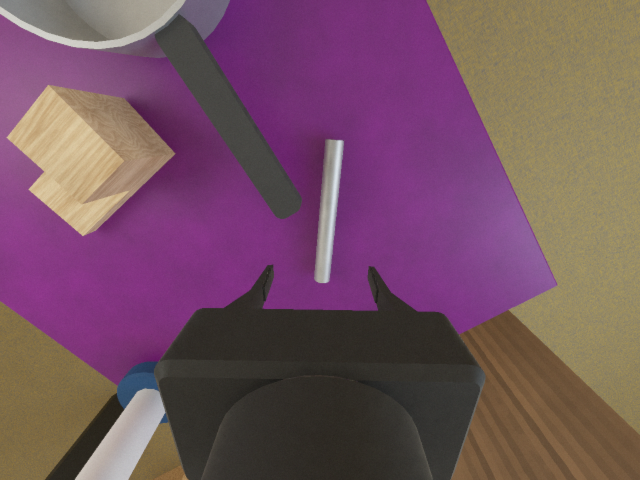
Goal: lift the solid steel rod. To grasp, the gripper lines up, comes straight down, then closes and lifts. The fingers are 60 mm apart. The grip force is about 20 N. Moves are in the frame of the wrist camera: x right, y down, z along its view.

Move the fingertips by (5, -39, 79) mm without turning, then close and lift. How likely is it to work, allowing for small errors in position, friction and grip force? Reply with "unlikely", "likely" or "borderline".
unlikely

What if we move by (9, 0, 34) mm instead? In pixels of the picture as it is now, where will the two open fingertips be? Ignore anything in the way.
(293, 265) and (371, 267)

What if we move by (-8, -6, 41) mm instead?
(272, 257) and (348, 258)

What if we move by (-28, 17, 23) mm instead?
(240, 290) and (323, 291)

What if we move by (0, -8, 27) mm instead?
(280, 255) and (361, 256)

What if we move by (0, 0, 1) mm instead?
(274, 270) and (367, 271)

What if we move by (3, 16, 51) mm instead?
(288, 282) and (360, 283)

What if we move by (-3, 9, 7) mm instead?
(271, 283) and (361, 284)
